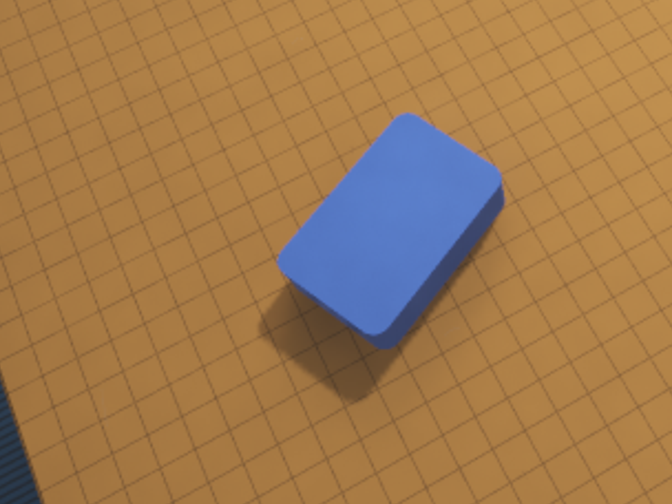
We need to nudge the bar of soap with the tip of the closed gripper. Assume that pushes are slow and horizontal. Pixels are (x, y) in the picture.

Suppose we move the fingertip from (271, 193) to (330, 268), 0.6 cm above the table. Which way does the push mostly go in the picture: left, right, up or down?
down

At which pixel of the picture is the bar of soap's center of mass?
(396, 229)

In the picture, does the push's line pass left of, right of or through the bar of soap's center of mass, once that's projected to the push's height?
Left of it

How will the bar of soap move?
It slides, and turns counterclockwise by about 25° (seen from above).
